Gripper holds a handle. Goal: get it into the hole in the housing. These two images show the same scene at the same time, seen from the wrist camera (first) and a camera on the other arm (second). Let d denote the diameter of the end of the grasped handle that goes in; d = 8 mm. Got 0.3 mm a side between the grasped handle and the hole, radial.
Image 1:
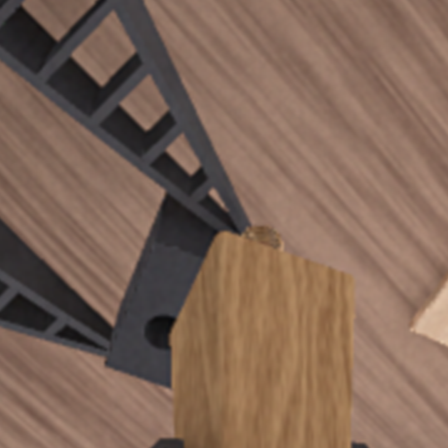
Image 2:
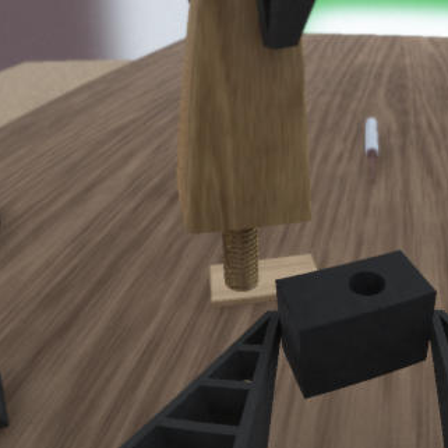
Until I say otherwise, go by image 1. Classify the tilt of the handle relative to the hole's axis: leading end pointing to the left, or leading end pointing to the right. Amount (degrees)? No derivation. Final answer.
0°
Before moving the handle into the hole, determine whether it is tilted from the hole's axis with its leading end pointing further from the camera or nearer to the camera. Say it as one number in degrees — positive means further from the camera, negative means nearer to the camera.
-5
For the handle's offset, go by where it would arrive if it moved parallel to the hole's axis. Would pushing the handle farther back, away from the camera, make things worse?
No
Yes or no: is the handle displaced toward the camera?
Yes
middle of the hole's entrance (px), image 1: [165, 332]
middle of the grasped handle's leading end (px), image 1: [260, 241]
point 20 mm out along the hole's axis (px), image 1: [155, 392]
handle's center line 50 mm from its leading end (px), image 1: [261, 429]
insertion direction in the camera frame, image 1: [-0.01, -0.30, 0.95]
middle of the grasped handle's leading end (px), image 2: [241, 282]
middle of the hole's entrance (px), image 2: [366, 283]
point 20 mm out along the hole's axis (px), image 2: [369, 208]
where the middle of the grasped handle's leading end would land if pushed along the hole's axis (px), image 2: [241, 283]
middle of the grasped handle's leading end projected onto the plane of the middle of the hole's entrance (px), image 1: [260, 240]
